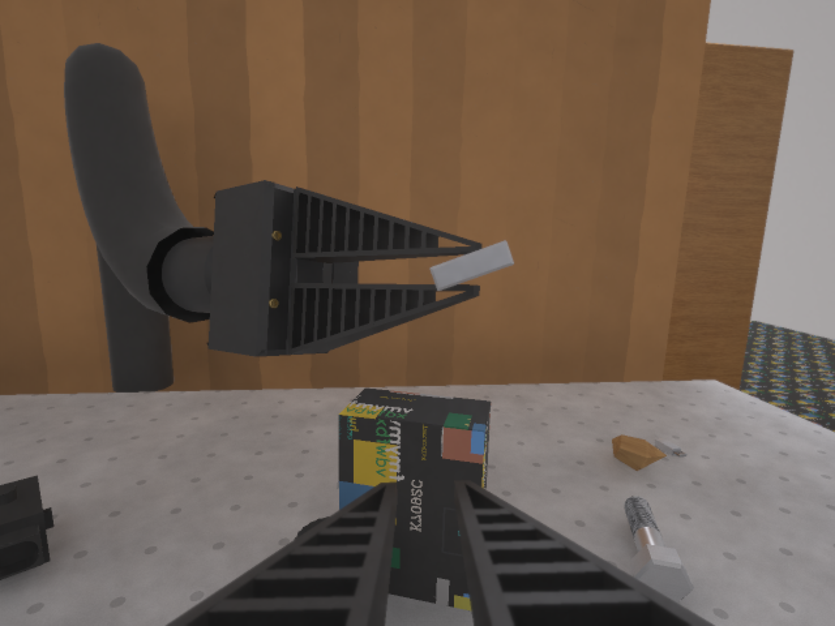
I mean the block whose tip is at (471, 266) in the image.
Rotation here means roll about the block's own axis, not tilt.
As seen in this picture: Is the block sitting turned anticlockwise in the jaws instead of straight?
yes
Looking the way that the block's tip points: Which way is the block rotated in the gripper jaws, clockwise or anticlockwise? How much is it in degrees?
22 degrees clockwise
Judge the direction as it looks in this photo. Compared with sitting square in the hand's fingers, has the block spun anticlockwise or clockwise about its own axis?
anticlockwise
